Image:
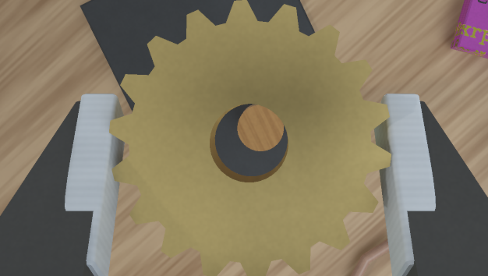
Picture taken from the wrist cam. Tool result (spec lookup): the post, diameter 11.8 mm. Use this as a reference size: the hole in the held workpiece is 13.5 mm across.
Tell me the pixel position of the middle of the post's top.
[260, 128]

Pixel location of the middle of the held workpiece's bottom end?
[251, 140]

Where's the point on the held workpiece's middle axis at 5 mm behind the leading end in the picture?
[249, 141]

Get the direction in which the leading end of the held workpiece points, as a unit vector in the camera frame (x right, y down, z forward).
[0.05, -0.06, 1.00]

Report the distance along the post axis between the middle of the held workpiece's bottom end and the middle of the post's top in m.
Unclear when looking along the axis: about 0.035 to 0.051 m. A look from the side would help.

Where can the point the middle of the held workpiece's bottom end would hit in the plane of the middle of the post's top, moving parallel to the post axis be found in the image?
[250, 129]

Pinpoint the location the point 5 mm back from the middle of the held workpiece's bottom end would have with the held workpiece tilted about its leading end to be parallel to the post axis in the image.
[251, 142]
